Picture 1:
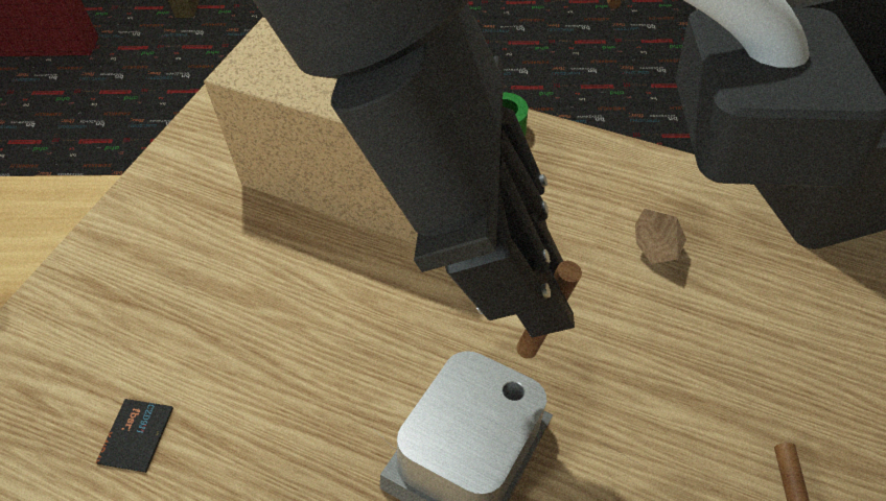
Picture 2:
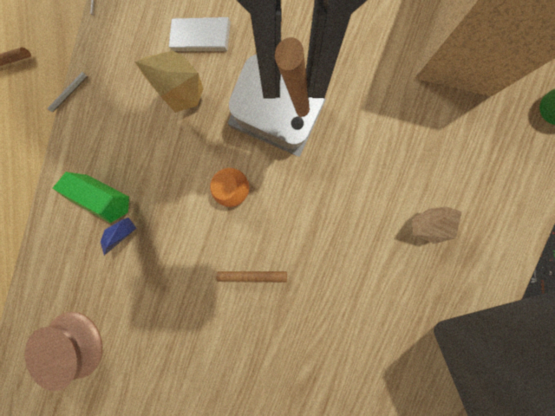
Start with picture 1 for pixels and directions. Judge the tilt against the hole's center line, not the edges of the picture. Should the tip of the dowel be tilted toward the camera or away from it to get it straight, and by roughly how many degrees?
Toward the camera, 10°
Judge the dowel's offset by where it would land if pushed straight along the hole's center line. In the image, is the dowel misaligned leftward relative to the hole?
No
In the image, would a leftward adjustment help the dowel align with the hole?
Yes
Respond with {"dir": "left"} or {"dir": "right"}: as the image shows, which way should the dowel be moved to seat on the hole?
{"dir": "left"}
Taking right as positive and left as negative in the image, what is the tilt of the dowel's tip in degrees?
-8°
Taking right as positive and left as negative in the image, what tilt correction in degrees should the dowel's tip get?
8°
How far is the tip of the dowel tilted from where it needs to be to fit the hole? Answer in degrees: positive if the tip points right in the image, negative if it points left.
-8°
